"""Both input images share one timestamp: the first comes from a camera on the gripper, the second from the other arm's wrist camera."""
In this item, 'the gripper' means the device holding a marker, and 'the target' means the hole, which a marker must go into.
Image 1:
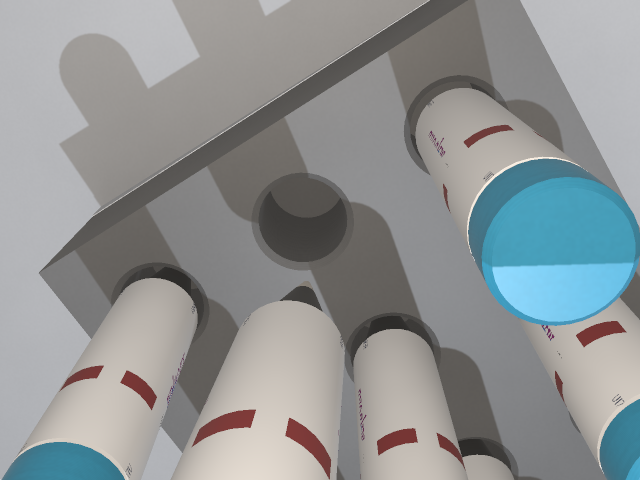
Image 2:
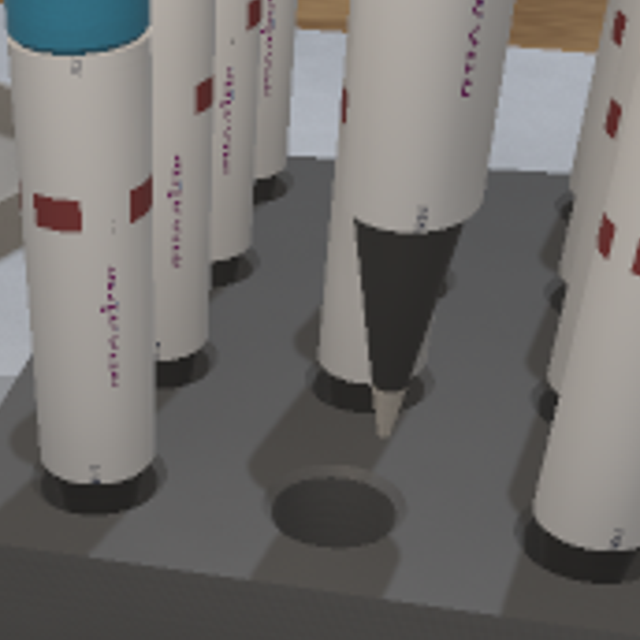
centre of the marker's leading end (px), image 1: [306, 284]
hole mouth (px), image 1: [302, 222]
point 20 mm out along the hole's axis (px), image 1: [299, 253]
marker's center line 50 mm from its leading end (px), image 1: [282, 378]
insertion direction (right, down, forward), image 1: [0.01, -0.32, 0.95]
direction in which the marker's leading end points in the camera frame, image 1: [0.06, -0.23, 0.97]
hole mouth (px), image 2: [334, 504]
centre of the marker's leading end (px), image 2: [384, 434]
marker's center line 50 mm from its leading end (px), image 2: [420, 119]
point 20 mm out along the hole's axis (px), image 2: [346, 391]
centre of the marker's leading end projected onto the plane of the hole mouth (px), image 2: [378, 471]
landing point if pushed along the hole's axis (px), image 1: [307, 273]
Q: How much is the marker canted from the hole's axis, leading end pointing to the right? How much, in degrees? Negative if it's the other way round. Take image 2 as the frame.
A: 1
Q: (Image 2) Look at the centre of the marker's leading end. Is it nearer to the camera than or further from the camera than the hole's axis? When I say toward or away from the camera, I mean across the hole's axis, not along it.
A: further
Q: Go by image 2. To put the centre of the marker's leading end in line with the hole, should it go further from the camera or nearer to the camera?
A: nearer
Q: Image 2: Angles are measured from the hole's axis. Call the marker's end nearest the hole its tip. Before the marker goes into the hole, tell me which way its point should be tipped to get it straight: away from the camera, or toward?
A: Toward
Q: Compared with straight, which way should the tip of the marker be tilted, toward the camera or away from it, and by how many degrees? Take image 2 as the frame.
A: Toward the camera, 6°
